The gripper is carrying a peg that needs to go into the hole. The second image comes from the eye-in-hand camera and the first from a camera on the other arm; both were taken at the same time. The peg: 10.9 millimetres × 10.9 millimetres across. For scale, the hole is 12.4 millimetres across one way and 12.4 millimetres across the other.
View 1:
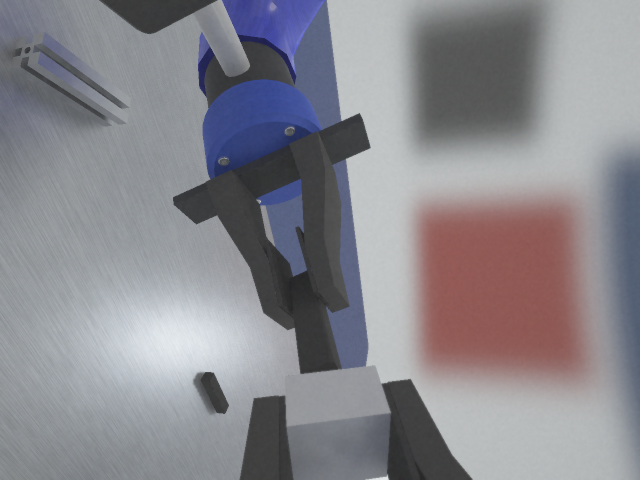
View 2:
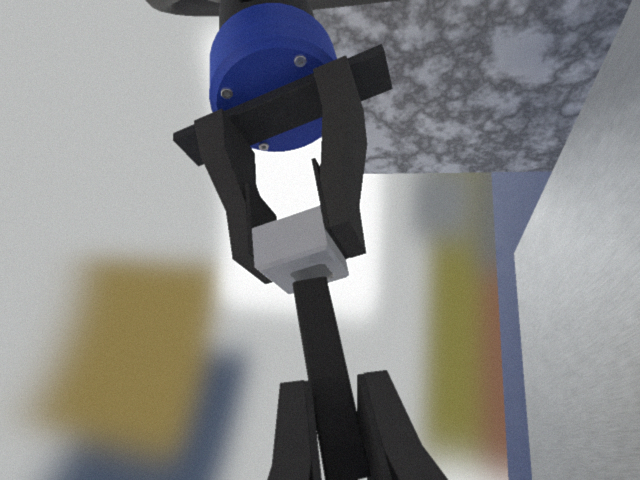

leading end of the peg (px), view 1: (323, 379)
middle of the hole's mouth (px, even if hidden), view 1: (325, 405)
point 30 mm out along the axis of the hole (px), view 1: (315, 335)
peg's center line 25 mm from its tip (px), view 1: (313, 325)
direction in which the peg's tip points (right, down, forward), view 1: [0.14, 0.43, -0.89]
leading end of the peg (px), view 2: (309, 286)
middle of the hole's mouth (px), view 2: (312, 275)
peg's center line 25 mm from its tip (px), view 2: (325, 364)
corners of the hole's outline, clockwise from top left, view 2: (288, 273), (323, 262), (335, 277), (302, 286)
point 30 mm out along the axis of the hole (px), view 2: (327, 365)
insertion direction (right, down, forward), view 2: [-0.15, -0.84, 0.52]
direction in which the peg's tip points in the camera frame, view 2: [-0.19, -0.84, 0.51]
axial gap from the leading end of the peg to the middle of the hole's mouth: 5.6 mm
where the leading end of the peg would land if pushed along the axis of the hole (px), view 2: (307, 270)
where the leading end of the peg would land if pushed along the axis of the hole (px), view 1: (325, 394)

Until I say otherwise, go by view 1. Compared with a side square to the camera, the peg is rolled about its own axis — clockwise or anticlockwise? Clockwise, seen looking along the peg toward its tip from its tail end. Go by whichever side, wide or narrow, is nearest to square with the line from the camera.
clockwise

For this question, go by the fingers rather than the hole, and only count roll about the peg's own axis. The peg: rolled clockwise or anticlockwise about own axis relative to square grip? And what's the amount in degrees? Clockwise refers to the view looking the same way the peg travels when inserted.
0°

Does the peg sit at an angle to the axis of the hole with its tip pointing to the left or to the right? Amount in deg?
2° right

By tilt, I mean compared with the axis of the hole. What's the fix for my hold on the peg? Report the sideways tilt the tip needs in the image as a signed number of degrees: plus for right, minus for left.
-2°

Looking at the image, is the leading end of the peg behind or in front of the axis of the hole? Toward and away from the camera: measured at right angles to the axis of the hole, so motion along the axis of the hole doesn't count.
in front

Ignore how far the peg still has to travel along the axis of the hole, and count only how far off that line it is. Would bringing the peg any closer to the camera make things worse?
Yes

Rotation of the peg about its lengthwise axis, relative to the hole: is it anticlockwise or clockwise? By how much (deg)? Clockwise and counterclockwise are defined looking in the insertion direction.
21° clockwise

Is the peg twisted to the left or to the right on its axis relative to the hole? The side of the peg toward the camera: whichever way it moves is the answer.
left
